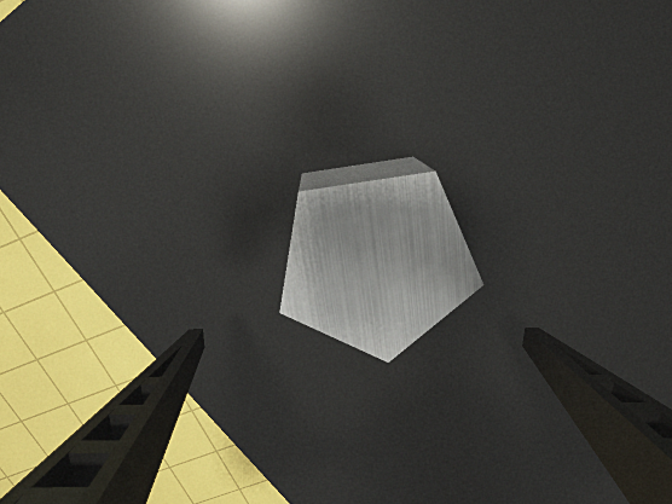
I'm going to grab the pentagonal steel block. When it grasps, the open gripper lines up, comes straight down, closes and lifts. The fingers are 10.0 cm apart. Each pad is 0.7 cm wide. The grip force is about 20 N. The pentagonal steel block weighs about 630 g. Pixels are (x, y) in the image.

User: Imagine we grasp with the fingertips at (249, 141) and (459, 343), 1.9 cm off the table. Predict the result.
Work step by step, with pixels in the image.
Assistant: Way in: clear.
The fingers overlap it by 1.1 cm from their tips.
Width at the pads: 6.0 cm
Once gripped, the pads press on it head-on.
Weight: about 630 g
Center of mass: (371, 251), 0.4 cm horizontally from the middle of where it's gripped
The pads can hold that.
Answer: It's held firmly, and lifts cleanly.
